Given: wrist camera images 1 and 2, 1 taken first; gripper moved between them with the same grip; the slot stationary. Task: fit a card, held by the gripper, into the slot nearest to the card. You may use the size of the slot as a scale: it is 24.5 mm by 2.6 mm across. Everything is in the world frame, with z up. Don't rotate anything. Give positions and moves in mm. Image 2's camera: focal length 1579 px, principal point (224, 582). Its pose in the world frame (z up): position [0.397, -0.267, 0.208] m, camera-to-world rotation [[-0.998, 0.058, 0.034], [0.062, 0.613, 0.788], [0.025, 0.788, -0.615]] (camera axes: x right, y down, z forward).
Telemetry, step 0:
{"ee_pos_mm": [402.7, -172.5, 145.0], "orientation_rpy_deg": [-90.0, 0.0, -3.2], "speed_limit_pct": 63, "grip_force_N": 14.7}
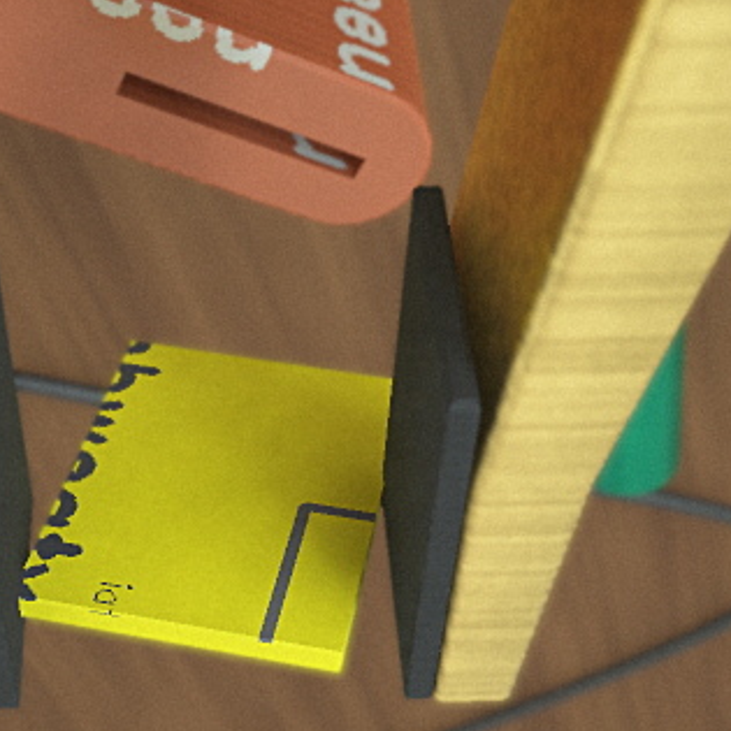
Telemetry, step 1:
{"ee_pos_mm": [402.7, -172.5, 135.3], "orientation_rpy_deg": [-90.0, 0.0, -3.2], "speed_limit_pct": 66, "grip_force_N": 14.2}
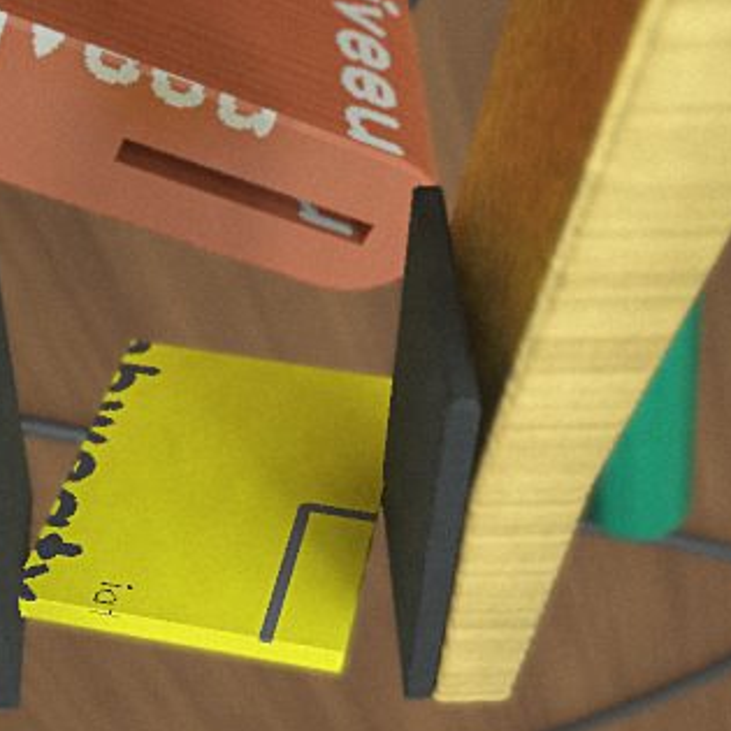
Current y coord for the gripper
-172.5 mm
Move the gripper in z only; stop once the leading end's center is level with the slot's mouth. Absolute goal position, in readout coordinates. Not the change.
[402.7, -172.5, 117.8]
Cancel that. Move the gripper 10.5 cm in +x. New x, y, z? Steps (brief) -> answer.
Now at [402.7, -172.5, 135.3]
Move by [105.0, 0.0, 0.0]
x: 402.7 + 105.0 = 507.7
y: -172.5 + 0.0 = -172.5
z: 135.3 + 0.0 = 135.3
Answer: [507.7, -172.5, 135.3]
